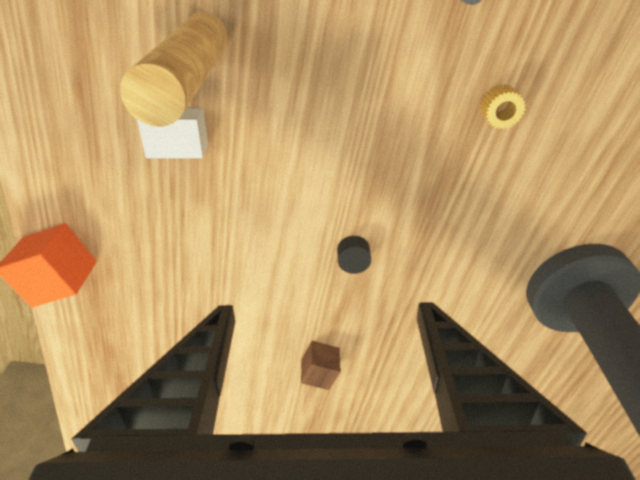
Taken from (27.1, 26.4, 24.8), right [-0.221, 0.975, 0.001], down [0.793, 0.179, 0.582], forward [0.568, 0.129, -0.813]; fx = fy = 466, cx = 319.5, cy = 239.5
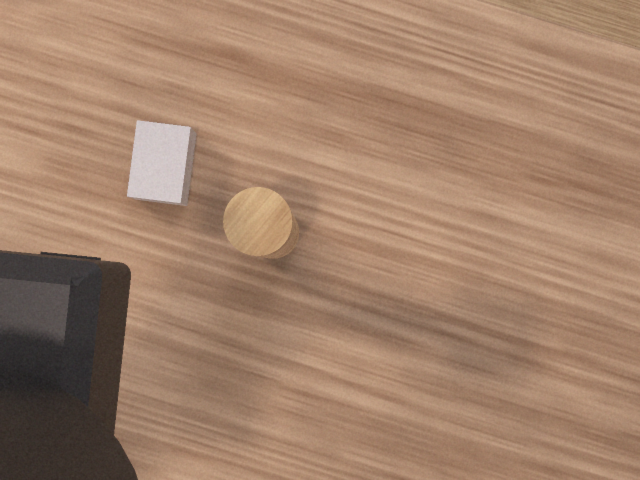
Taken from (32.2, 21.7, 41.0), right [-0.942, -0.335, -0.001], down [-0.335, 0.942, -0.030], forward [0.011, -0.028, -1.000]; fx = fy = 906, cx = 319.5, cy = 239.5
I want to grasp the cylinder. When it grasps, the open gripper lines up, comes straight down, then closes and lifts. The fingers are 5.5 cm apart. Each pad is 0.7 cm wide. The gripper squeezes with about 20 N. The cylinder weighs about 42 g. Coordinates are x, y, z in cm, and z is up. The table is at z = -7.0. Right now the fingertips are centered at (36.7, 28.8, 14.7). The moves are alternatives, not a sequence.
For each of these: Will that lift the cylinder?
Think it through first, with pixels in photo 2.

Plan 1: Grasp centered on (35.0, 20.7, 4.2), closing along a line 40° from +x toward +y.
Open fingertips: (202, 244) and (329, 197)
Their height above the table: 11.2 cm
Way in: clear.
The fingers overlap it by 0.5 cm from their tips.
Width at the pads: 2.7 cm
Once gripped, the pads press on it head-on.
Weight: about 42 g
Center of mass: (266, 227), 0.1 cm horizontally from the middle of where it's gripped
The pads can hold that.
Answer: Yes

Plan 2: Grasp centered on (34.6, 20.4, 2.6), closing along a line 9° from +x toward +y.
Open fingertips: (215, 208) and (342, 232)
Their height above the table: 9.6 cm
Way in: clear.
The fingers overlap it by 2.0 cm from their tips.
Width at the pads: 2.8 cm
Once gripped, the pads press on it head-on.
Weight: about 42 g
Center of mass: (266, 227), 0.3 cm horizontally from the middle of where it's gripped
The pads can hold that.
Answer: Yes

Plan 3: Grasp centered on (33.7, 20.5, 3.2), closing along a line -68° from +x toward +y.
Open fingertips: (294, 162) and (300, 294)
Their height above the table: 10.2 cm
Way in: clear.
The fingers overlap it by 1.5 cm from their tips.
They only catch its edge, so the first finger pushes it aside.
Answer: No
